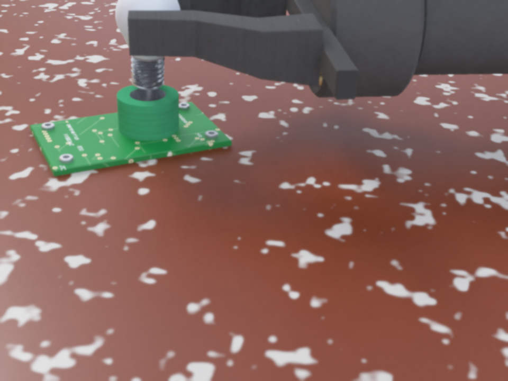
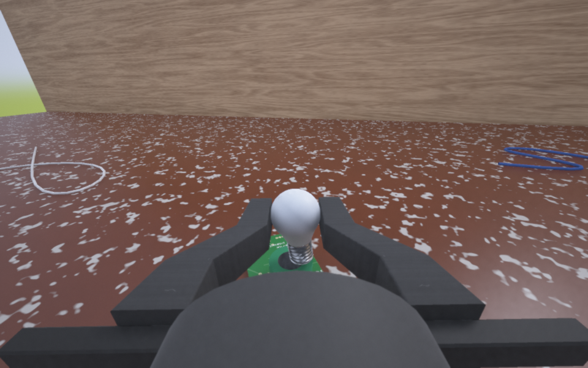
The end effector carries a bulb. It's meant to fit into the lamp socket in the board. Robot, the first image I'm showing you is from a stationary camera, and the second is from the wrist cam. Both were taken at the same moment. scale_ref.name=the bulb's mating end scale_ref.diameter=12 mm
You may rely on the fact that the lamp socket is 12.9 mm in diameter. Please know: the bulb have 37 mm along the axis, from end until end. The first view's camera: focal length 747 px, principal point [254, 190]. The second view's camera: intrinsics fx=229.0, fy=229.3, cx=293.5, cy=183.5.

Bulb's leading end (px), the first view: [147, 83]
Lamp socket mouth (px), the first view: [147, 94]
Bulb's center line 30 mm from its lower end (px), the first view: [148, 3]
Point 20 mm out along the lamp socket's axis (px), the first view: [145, 39]
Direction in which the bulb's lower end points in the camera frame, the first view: [-0.09, 0.82, 0.56]
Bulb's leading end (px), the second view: [301, 256]
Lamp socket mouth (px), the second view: [290, 260]
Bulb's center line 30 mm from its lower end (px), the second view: [294, 205]
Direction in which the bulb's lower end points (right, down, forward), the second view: [0.12, 0.88, 0.45]
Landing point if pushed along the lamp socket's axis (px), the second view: [301, 259]
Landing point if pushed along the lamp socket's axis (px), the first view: [147, 88]
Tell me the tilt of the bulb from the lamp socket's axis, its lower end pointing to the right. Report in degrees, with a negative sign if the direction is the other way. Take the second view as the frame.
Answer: 6
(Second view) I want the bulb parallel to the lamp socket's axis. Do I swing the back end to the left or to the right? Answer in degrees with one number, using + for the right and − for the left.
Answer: 6
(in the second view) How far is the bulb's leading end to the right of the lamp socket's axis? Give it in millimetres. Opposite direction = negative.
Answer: 5.4
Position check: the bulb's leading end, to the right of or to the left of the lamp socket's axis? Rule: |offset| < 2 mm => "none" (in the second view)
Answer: Right
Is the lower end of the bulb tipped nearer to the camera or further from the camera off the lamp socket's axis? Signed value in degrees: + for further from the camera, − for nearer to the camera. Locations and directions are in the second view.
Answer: 2
